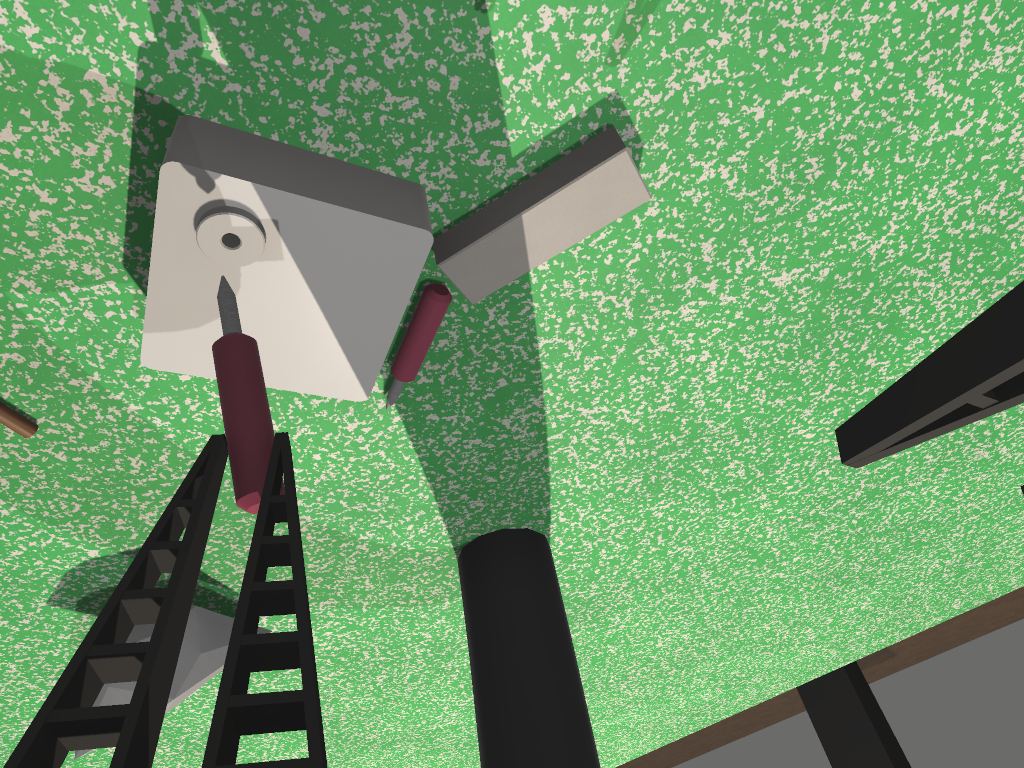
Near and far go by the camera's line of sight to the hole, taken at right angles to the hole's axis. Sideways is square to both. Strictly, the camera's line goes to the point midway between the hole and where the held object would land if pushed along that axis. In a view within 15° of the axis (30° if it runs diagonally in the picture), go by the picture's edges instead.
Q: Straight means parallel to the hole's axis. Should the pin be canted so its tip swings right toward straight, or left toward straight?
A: Right

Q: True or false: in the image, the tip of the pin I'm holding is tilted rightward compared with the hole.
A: False

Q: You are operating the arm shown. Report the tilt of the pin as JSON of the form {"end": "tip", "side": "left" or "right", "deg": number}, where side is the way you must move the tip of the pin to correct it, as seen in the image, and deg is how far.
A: {"end": "tip", "side": "right", "deg": 15}

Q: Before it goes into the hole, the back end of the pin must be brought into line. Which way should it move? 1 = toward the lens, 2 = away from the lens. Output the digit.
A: 1

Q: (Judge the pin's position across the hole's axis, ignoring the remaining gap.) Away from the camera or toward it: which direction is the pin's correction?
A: Toward the camera.

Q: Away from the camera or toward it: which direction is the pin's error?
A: Away from the camera.

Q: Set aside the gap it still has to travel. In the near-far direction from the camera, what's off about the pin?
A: It's too far from the camera.
